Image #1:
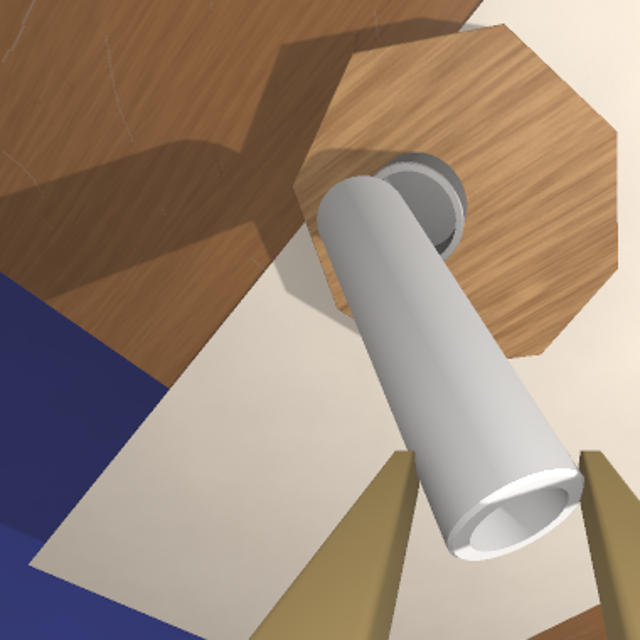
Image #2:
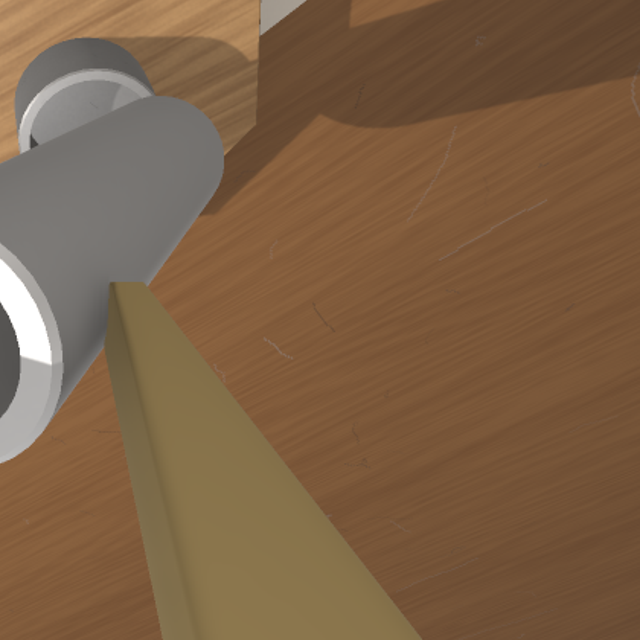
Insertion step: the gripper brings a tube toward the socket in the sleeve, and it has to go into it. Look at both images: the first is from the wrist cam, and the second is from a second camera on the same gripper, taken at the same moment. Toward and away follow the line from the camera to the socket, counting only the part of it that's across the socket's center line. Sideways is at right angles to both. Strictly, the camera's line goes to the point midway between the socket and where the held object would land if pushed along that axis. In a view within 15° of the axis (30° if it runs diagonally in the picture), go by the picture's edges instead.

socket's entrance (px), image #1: (412, 219)
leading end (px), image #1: (364, 221)
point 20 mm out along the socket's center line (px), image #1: (400, 239)
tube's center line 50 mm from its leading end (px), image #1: (424, 336)
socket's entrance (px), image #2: (92, 138)
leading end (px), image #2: (158, 159)
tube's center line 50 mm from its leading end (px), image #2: (83, 221)
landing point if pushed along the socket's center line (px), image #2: (151, 143)
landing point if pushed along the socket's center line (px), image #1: (369, 215)
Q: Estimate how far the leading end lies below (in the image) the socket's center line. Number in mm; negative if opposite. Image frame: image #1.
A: -1.1
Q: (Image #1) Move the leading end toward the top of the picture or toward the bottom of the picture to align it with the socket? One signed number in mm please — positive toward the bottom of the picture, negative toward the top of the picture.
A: +1.1
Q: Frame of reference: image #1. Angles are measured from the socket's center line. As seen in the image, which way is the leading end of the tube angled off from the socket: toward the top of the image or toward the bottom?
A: top
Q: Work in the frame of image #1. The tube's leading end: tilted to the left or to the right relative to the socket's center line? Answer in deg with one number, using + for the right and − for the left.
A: -25
